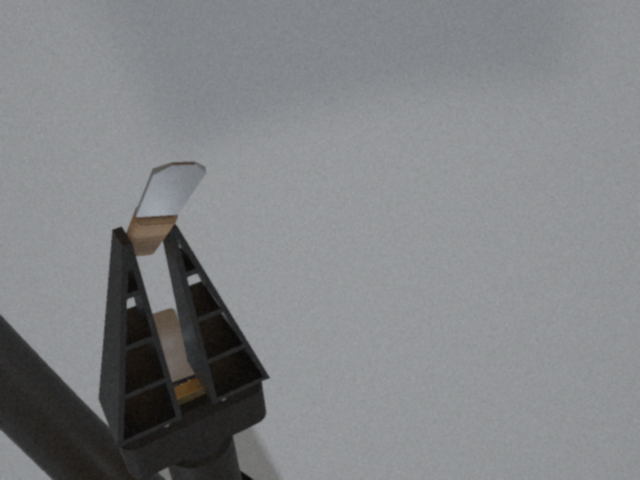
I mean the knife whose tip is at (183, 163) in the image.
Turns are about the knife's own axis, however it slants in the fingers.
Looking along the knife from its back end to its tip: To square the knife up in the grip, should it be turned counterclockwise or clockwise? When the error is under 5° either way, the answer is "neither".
clockwise
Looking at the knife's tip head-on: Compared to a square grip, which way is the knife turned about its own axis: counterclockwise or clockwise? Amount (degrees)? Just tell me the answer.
14.5° clockwise
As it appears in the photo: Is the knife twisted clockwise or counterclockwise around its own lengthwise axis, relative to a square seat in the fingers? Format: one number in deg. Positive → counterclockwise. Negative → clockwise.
-14.5
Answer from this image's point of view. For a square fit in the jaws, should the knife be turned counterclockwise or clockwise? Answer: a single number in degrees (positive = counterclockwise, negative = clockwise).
+14.5
